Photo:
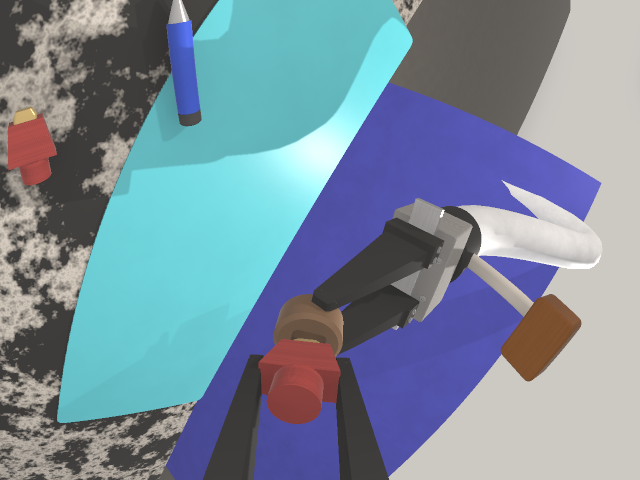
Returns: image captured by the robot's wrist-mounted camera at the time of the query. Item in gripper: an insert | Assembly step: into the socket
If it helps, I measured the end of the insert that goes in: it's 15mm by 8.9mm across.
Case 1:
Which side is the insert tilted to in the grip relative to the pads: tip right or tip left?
Right
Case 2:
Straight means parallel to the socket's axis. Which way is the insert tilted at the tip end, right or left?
Right
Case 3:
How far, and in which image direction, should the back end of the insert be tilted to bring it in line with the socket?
1.6° to the right
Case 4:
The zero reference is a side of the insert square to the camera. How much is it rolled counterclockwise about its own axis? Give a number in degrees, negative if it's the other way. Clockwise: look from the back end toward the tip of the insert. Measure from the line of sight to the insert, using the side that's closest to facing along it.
7.1
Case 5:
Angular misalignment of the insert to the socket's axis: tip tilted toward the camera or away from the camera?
Away
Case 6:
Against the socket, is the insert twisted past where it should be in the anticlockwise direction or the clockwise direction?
anticlockwise
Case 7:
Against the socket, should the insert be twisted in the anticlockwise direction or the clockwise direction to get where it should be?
clockwise
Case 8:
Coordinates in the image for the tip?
[306, 344]
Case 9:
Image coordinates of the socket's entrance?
[308, 341]
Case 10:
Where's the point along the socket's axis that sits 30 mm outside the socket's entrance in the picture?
[301, 387]
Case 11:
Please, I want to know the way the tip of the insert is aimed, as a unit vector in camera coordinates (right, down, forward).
[0.08, -0.25, 0.97]
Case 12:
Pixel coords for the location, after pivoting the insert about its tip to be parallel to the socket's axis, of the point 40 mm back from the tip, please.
[296, 410]
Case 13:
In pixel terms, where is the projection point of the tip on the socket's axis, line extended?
[307, 344]
